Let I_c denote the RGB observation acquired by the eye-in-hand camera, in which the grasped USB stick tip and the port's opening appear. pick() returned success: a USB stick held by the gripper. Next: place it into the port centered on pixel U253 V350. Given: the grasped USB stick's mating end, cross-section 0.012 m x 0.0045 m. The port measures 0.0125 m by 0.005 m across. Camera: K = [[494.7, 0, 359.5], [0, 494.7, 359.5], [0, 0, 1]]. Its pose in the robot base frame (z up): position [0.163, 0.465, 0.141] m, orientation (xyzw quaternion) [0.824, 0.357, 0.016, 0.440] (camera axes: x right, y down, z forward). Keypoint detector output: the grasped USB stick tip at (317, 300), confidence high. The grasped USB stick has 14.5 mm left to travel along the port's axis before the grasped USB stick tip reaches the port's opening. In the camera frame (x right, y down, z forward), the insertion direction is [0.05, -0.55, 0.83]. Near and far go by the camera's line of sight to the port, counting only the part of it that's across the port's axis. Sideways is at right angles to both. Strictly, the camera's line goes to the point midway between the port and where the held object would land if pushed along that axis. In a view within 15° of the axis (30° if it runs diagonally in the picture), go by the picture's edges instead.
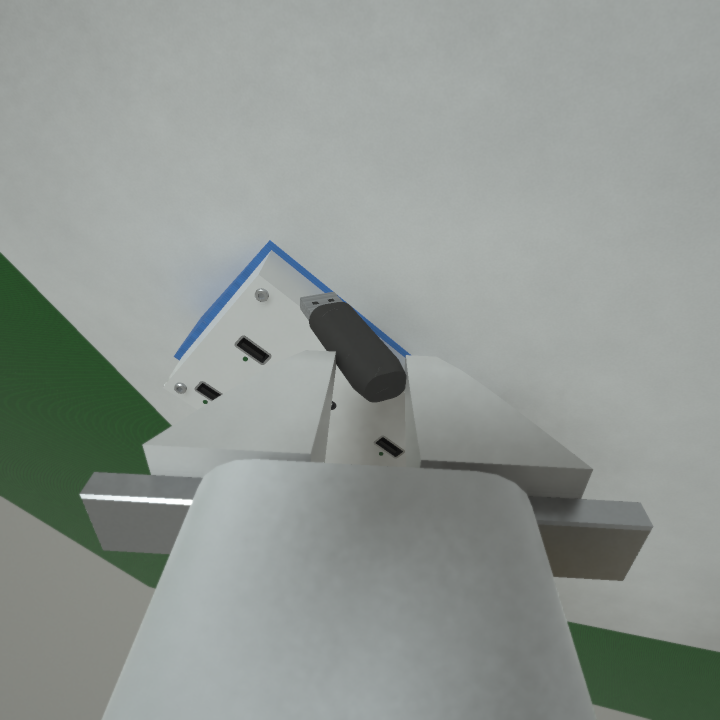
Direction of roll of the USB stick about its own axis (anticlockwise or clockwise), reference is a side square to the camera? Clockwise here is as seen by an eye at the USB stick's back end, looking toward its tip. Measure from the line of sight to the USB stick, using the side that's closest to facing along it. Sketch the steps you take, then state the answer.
Across its tip, its midline runs from (299, 303) to (334, 297)
Square to the camera, that would run from (303, 311) to (331, 288)
So it's rolled about 33° clockwise
Answer: Clockwise
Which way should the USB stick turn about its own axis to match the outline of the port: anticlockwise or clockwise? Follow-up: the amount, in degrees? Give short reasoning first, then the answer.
Across its tip, its midline runs from (299, 303) to (334, 297)
Matched to the port, that would run from (303, 291) to (330, 308)
So it's rolled about 40° anticlockwise
Answer: Clockwise, 40 degrees
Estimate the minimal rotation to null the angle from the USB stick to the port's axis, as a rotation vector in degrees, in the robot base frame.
[17, -19, 8]
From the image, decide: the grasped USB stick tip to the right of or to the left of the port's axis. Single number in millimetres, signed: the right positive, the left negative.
15.3
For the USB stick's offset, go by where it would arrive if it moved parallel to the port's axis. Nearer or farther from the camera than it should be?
nearer
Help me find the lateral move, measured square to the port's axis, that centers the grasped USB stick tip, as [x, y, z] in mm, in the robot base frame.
[-1.2, -37.9, 15.1]
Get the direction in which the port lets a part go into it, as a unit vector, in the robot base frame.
[0.00, -0.37, -0.93]
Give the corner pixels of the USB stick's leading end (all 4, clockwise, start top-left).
(299, 297), (334, 291), (334, 303), (300, 309)
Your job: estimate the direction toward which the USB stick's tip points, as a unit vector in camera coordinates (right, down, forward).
[-0.41, -0.52, 0.75]
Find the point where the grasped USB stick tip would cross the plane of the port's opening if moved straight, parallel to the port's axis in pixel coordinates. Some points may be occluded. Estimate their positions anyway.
(322, 281)
